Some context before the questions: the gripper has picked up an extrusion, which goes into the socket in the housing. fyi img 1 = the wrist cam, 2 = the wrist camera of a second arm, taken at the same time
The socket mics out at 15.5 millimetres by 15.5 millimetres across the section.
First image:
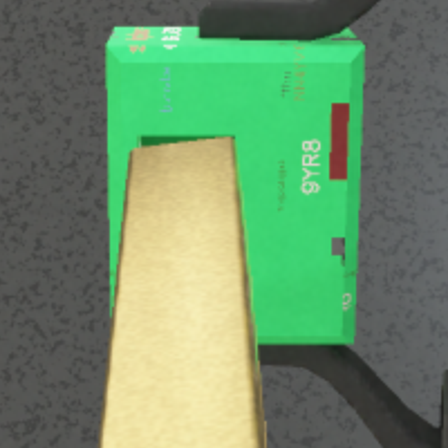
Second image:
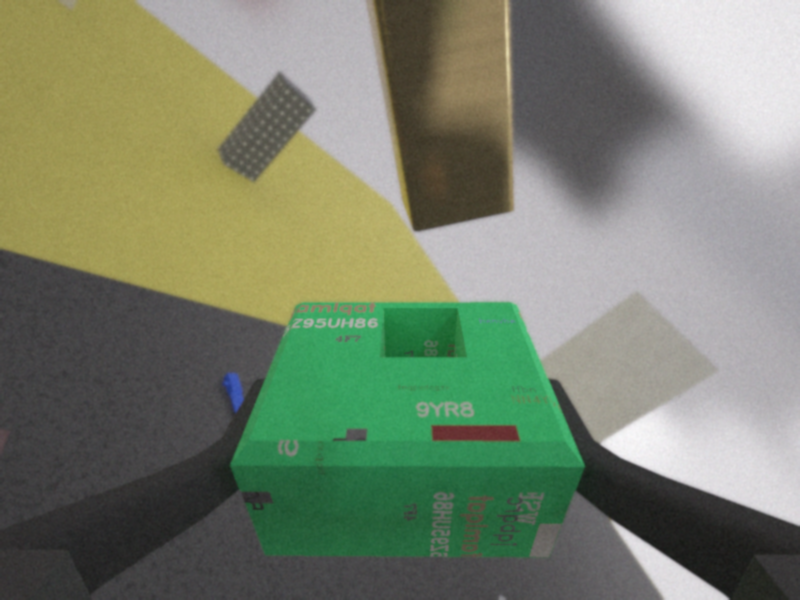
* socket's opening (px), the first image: (186, 184)
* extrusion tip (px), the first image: (188, 192)
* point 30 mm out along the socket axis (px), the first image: (185, 232)
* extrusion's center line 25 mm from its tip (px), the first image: (188, 270)
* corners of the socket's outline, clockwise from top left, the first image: (136, 135), (235, 135), (234, 231), (137, 231)
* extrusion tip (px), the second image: (453, 204)
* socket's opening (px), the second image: (421, 330)
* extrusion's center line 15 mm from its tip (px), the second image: (441, 101)
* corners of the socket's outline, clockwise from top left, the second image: (383, 308), (457, 307), (467, 357), (379, 357)
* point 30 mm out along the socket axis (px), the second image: (425, 173)
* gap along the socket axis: 25.2 mm
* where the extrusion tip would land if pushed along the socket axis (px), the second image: (445, 331)
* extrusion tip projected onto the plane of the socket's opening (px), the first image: (188, 156)

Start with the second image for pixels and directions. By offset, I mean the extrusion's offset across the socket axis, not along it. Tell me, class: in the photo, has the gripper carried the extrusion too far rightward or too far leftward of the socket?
It has carried it too far rightward.

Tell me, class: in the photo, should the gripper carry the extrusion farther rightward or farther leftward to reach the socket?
It should carry it farther leftward.

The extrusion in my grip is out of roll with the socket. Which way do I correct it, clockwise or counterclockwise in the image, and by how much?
Clockwise, by 7°.

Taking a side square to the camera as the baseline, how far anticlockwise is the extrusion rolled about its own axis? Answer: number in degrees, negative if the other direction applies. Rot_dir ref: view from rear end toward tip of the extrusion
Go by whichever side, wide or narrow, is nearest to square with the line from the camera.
11

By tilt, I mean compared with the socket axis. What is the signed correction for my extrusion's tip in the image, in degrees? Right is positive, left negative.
-10°

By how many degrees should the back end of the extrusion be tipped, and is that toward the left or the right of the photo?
10°, toward the right.

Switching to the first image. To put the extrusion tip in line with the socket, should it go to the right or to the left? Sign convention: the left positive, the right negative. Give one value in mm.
0.4

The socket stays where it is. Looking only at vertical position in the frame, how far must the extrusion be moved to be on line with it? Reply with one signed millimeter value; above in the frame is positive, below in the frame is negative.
-4.5 mm

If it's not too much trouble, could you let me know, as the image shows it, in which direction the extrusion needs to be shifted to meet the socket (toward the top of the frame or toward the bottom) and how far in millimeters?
Toward the bottom of the frame, 4.5 mm
